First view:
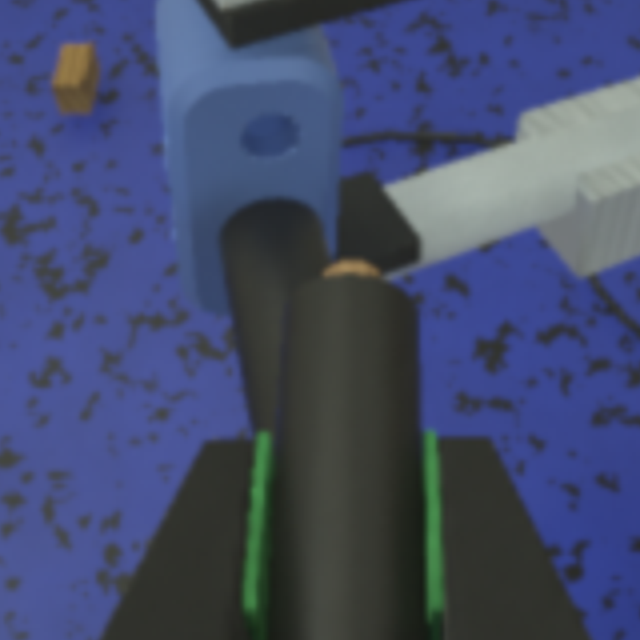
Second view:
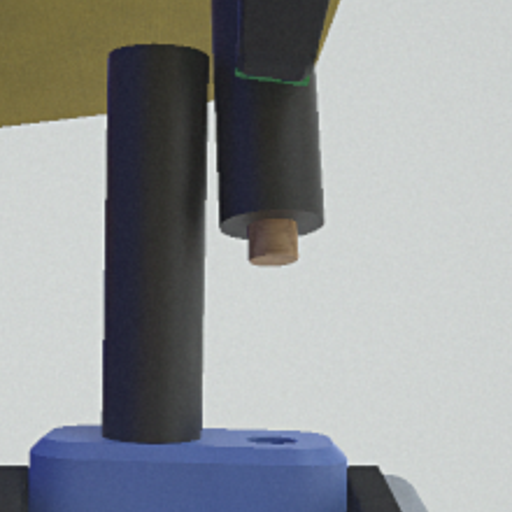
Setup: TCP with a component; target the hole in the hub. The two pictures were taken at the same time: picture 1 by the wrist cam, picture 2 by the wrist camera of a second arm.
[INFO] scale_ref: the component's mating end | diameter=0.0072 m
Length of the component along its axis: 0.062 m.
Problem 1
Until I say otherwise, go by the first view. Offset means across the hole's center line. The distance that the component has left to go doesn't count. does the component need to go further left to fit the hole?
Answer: yes

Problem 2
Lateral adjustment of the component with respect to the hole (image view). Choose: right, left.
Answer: Left

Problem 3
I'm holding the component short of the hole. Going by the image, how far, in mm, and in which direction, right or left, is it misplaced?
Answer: 5.3 mm, right

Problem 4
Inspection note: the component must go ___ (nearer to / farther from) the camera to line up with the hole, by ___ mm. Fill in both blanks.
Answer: Nearer to, 1.6 mm

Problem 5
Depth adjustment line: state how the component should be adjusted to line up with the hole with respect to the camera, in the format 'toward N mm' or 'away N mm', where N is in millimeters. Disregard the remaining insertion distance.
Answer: toward 1.6 mm

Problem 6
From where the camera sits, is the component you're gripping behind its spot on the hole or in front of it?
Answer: Behind

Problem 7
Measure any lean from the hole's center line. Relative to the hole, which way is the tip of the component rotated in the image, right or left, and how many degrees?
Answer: Right, 12.9 degrees
